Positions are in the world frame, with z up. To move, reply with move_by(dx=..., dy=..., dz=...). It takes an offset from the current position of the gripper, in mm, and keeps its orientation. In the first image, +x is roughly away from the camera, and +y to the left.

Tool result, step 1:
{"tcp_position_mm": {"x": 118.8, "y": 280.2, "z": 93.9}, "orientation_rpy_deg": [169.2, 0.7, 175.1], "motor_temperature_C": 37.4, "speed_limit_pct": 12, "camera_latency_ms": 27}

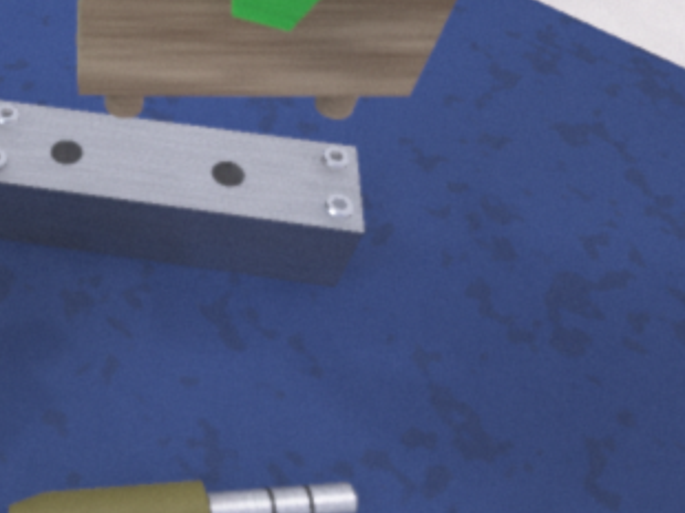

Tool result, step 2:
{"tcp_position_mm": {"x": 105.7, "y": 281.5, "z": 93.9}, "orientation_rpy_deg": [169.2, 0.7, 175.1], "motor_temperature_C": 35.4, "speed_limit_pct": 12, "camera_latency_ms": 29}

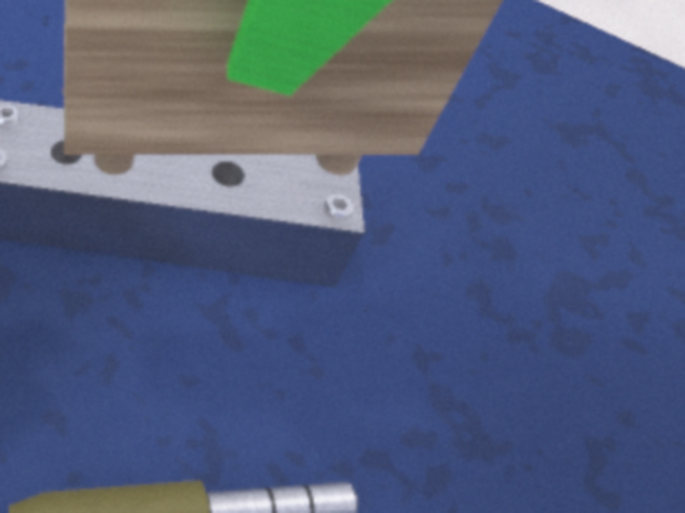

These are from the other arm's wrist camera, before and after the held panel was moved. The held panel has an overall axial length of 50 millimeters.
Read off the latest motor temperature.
35.4 C

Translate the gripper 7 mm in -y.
move_by(dx=0.0, dy=-7.0, dz=0.0)

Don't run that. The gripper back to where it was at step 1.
move_by(dx=13.1, dy=-1.3, dz=0.0)
